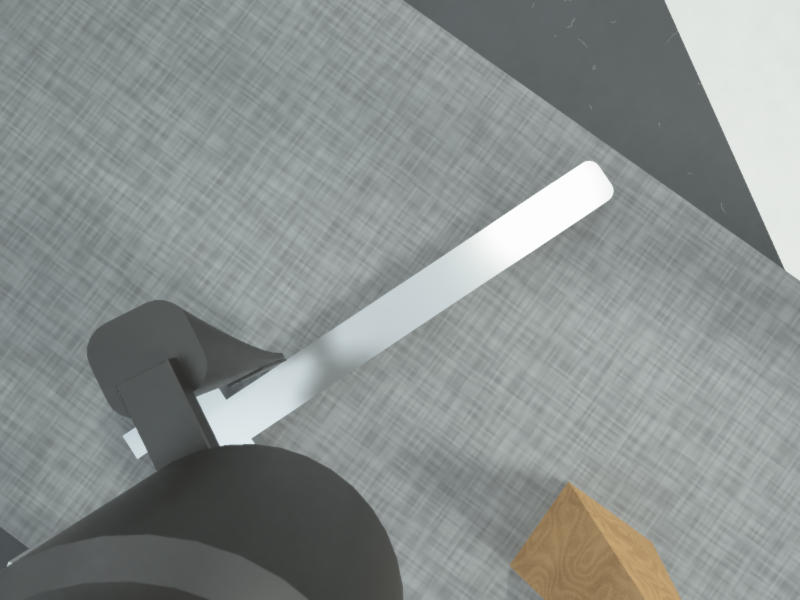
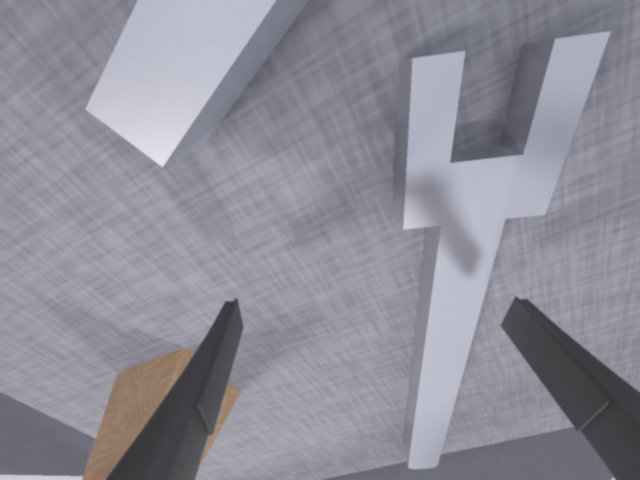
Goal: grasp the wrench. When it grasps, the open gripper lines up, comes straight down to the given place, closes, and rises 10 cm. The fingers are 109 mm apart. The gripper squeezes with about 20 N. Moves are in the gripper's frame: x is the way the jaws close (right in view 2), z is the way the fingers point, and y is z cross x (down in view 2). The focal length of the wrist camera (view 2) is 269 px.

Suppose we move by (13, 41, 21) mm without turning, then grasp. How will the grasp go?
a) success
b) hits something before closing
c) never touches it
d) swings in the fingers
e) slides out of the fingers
a

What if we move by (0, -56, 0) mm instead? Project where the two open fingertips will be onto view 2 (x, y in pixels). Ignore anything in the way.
(212, 180) and (573, 179)
